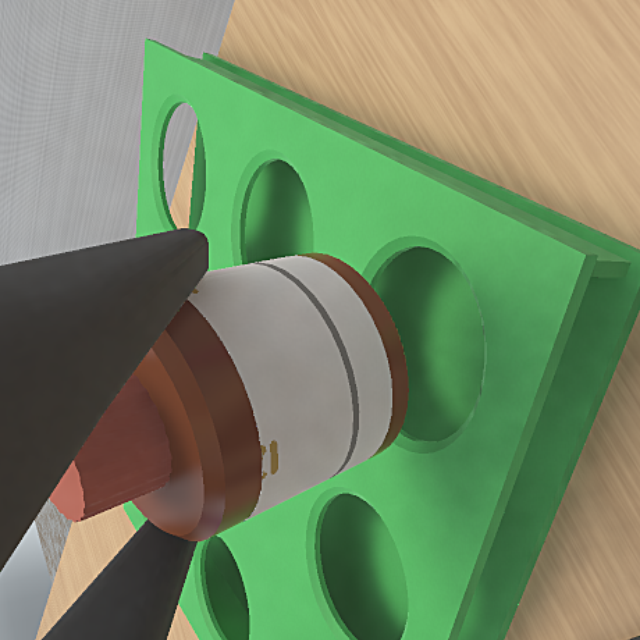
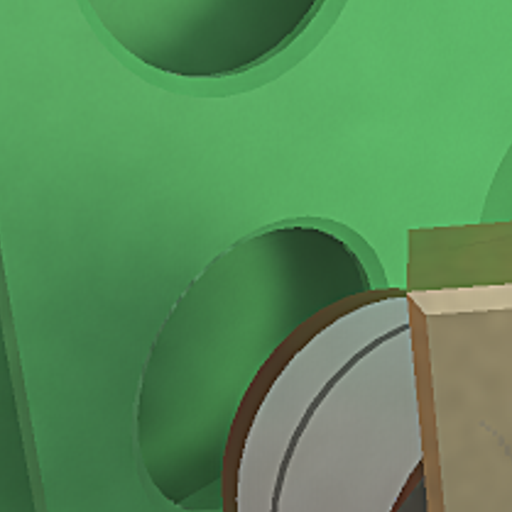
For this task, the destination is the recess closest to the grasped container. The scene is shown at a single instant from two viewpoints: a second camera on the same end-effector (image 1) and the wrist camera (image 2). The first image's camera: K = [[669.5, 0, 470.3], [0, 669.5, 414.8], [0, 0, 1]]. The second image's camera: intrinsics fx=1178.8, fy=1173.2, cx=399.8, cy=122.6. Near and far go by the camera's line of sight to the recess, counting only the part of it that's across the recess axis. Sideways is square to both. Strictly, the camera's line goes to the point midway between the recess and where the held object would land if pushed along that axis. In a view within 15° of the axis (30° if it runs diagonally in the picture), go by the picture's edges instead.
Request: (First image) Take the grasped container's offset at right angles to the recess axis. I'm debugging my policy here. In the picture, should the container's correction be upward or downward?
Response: Upward
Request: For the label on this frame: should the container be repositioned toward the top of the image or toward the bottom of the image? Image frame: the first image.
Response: Top
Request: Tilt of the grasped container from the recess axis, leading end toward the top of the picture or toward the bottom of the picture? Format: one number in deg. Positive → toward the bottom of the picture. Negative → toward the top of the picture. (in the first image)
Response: -11
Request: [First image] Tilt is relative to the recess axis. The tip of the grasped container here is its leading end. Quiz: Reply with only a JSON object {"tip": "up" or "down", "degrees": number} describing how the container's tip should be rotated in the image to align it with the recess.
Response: {"tip": "down", "degrees": 11}
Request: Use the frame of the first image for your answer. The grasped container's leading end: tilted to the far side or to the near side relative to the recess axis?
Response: far side
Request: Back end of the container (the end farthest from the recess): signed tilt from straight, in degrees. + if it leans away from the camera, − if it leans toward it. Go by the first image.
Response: -5°
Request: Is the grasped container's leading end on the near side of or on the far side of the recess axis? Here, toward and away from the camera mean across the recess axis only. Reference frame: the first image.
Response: near side
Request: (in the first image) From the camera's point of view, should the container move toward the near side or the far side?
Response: Toward the far side.
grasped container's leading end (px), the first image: [340, 356]
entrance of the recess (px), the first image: [409, 347]
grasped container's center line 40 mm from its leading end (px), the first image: [133, 426]
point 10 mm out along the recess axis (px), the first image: [370, 350]
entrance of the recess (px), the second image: [274, 376]
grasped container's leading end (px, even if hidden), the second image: [358, 437]
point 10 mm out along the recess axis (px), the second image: [324, 405]
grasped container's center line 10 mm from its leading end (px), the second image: [404, 469]
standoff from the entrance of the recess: 18 mm
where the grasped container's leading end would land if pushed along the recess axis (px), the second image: [264, 382]
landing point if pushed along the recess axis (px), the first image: [414, 350]
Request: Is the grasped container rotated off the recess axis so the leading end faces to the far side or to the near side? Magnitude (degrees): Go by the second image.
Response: far side, 12 degrees
